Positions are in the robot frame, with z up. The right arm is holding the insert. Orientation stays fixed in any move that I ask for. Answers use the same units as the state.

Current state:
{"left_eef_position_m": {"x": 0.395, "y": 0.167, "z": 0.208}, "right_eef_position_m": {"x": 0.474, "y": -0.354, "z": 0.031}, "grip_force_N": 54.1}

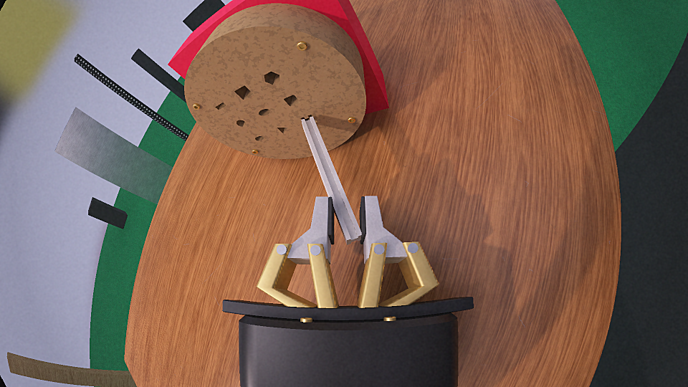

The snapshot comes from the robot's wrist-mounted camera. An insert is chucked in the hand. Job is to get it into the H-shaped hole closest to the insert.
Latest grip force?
54.1 N

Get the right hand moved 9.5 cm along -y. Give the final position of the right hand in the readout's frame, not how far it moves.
{"x": 0.474, "y": -0.449, "z": 0.031}
